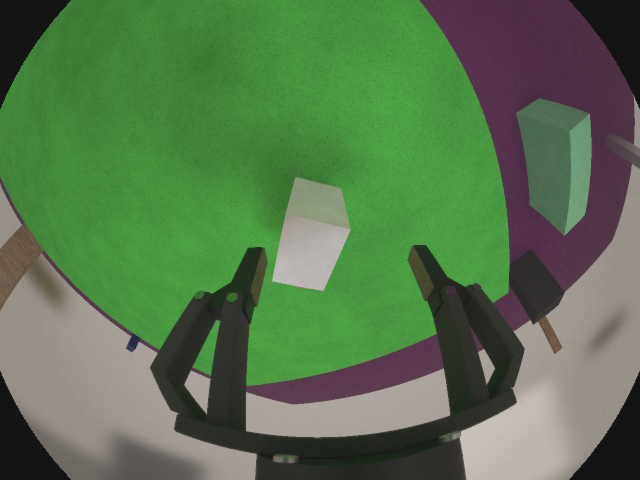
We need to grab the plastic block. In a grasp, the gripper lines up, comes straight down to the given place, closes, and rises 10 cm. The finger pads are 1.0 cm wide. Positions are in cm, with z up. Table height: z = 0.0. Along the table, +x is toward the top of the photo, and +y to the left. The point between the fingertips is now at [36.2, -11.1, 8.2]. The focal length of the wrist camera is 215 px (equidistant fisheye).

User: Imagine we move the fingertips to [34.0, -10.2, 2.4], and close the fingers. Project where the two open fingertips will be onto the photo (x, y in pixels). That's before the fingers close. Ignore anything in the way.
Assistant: [273, 227] and [368, 226]

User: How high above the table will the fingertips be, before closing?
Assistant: 2.4 cm

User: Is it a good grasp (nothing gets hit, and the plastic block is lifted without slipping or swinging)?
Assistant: Yes.

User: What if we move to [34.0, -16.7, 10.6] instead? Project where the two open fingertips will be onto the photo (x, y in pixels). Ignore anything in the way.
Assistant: [375, 317] and [485, 301]

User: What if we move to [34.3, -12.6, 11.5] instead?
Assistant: [294, 330] and [441, 320]
